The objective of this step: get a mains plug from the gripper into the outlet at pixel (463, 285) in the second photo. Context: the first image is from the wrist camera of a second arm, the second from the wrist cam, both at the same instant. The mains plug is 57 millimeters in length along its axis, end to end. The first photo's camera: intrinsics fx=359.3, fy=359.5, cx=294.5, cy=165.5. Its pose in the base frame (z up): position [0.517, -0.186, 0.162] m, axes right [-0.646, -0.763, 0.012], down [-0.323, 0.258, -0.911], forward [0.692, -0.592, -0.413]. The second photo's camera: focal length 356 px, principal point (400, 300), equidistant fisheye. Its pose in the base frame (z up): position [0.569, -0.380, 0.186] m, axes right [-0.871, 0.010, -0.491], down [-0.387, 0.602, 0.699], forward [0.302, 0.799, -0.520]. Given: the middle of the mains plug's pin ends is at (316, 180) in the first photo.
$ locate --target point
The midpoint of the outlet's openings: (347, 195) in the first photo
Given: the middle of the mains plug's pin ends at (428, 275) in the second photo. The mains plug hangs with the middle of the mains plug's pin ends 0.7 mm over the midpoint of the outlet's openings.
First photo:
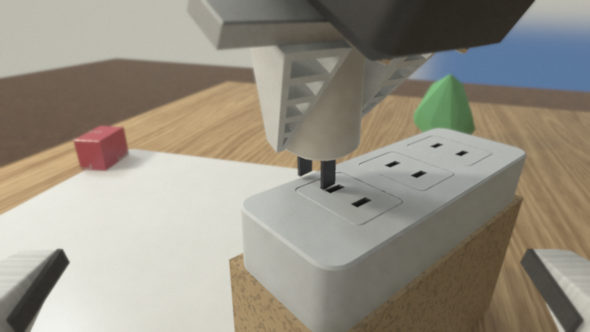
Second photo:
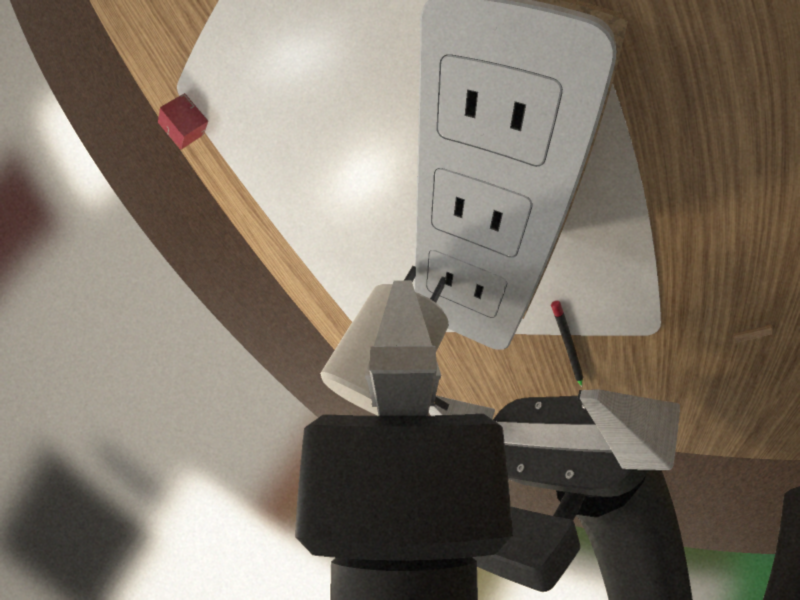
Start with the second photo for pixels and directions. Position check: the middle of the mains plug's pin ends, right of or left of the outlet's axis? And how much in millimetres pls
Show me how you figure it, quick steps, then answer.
Tip at (428, 275), outlet at (463, 285)
Gap along the axis ≈ 0.7 mm
Pushed straight in, it lands at (429, 274)
Its miss has a component of 34.9 px left
Scale that way ≈ 2.53 px/mm
Offset = 34.9 / 2.53 = 13.8 mm
Answer: 13.8 mm left
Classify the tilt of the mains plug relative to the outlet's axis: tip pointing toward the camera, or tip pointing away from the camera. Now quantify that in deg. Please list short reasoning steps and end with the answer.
Tip at (428, 275)
50 mm back along its center line: (368, 383)
If it were straight, that would be at (361, 375)
The difference has a component of 3.6 px away from the camera
At about 0.89 px/mm, that's 3.6 / 0.89 = 4.0 mm
Its tail end leans asin(4.0 / 50) = 5° that way, so its tip points toward the camera
Answer: 5° toward
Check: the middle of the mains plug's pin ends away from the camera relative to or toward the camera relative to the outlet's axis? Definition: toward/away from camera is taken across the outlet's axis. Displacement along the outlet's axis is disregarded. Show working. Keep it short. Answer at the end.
The second photo: tip at (428, 275), outlet at (463, 285)
The first photo: tip at (316, 180), outlet at (347, 195)
Let g be the gap along the axis, d the offset away from the second photo's camera, and s the offset to the right in the second photo
s ≈ -13.8 mm
In the second photo it looks 3.5 mm out along the axis: 0.78 g + 0.63 d + 0.04 s = 3.5
In the first photo it looks 4.5 mm out along the axis: 0.88 g - 0.27 d - 0.39 s = 4.5
Solving: g = 0.7 mm, d = 5.6 mm
Answer: away
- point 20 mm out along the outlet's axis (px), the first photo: (352, 142)
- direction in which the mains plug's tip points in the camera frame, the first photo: [0.03, 0.87, 0.50]
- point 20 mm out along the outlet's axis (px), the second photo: (441, 323)
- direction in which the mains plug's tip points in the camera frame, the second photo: [0.45, -0.77, 0.45]
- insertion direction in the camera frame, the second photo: [0.49, -0.70, 0.52]
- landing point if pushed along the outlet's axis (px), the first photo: (316, 181)
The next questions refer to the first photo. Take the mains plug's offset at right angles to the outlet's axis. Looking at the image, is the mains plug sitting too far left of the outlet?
Yes
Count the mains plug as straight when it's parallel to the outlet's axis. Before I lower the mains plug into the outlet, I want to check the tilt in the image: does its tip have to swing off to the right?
No
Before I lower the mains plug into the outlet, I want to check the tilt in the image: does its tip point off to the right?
Yes
